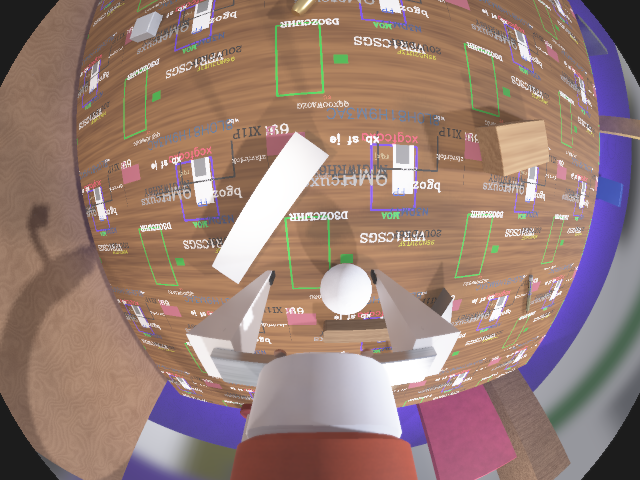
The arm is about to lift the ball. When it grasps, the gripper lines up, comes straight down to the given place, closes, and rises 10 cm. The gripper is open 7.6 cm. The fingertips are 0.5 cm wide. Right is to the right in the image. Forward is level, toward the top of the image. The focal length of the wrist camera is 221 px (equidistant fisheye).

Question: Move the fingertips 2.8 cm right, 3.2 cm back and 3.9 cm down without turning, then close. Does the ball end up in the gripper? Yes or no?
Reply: No

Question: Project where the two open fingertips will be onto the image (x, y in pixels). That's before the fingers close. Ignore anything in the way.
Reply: (313, 280) and (386, 279)

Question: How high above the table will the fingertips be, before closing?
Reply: 3.6 cm

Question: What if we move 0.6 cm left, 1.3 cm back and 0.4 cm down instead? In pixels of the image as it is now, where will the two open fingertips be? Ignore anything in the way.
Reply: (271, 283) and (361, 283)

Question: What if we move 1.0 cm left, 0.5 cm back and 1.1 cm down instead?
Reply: (267, 270) and (356, 270)

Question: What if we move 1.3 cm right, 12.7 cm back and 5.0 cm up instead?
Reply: (296, 406) and (373, 403)

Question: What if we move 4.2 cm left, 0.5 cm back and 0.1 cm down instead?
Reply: (229, 275) and (318, 276)

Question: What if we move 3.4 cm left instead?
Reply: (235, 271) and (327, 272)

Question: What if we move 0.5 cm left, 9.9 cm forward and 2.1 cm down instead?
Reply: (267, 143) and (366, 142)

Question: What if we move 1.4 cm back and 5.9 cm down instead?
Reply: (286, 256) and (358, 255)
